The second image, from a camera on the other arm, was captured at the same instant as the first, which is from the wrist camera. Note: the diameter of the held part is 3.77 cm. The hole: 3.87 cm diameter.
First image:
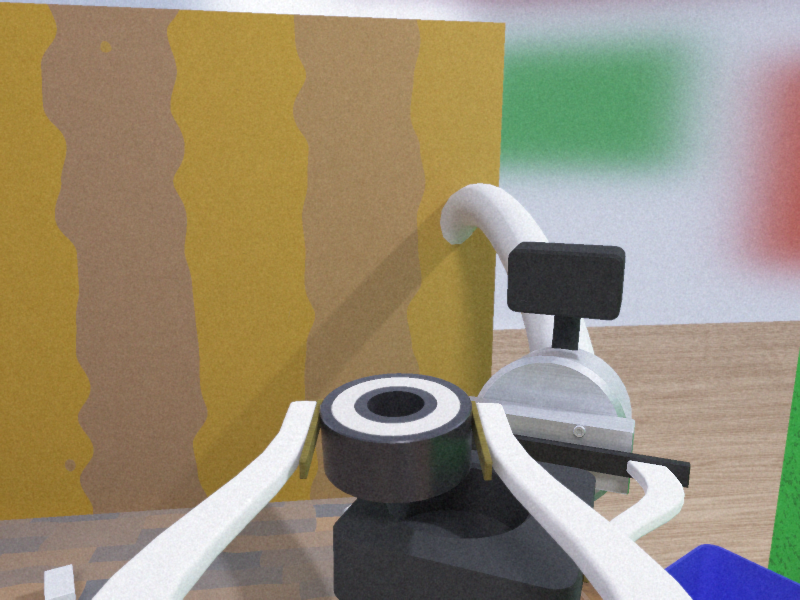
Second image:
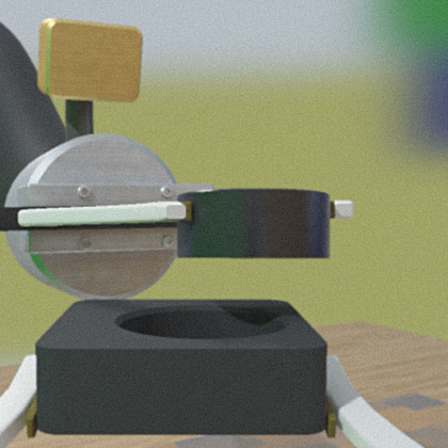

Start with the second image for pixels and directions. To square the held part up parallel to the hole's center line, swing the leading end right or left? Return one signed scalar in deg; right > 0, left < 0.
0
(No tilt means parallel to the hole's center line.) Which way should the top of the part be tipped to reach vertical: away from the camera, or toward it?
toward
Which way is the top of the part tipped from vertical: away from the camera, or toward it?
away
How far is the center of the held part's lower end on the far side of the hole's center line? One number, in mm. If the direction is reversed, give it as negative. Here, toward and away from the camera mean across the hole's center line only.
+12.4
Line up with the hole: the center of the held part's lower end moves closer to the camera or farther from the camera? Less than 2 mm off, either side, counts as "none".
Closer
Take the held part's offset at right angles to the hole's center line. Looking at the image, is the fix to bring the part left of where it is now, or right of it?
The fix is to bring it left.
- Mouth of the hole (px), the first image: [457, 495]
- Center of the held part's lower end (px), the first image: [397, 458]
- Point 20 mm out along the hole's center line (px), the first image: [459, 425]
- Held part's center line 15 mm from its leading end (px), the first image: [395, 405]
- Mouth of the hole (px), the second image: [202, 320]
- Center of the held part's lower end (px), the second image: [252, 258]
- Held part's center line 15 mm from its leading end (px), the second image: [252, 198]
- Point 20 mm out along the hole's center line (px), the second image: [202, 234]
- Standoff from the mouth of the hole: 13.3 mm
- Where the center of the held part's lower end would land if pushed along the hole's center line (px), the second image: [252, 311]
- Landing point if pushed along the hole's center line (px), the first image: [397, 506]
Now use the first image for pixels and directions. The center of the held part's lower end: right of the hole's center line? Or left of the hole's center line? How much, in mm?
Left, 15.8 mm
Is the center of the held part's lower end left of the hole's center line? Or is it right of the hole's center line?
Left
